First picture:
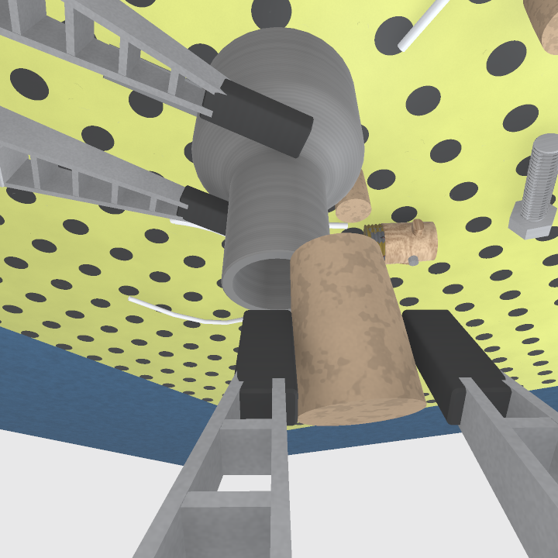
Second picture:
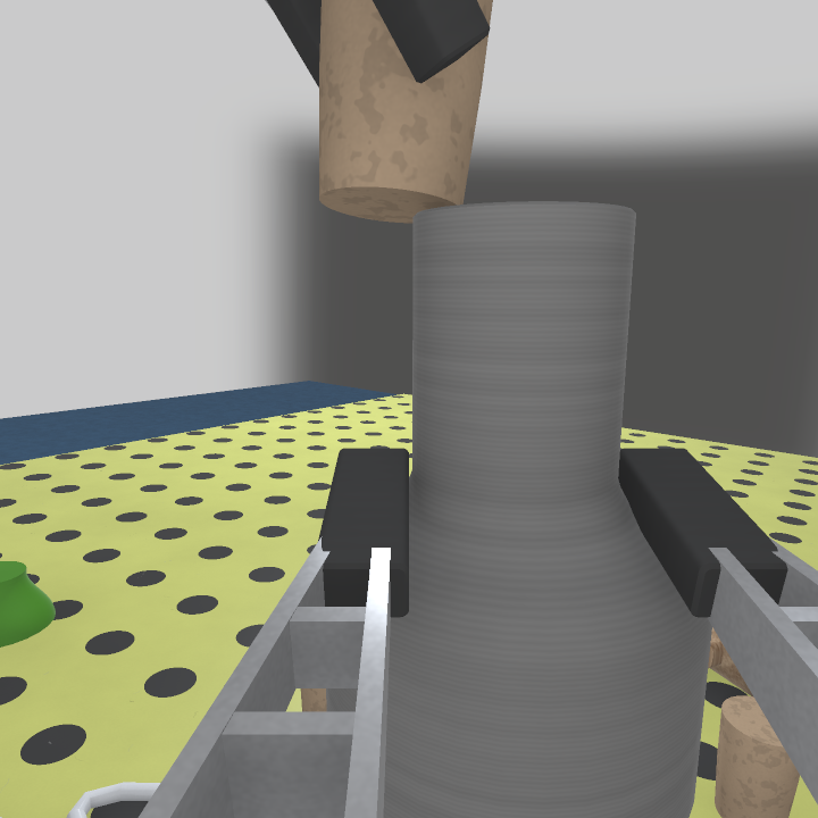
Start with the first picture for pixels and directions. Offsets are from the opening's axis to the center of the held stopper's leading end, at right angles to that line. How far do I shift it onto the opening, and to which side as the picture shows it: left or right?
15.5 mm to the left
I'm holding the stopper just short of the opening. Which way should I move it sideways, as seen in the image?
Left.
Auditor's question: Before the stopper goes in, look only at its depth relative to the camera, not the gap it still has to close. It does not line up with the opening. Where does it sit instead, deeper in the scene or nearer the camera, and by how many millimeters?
Nearer the camera, 14.3 mm
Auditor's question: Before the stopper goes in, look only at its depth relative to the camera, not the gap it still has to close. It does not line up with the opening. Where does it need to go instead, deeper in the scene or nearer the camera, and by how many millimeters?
Deeper in the scene, 14.3 mm
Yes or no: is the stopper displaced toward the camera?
Yes
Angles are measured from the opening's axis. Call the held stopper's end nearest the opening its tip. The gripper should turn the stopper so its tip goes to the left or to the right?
So the tip goes to the right.
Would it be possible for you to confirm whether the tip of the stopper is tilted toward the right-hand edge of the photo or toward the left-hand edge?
It is tilted toward the left-hand edge.
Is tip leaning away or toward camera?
toward
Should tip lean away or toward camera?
away
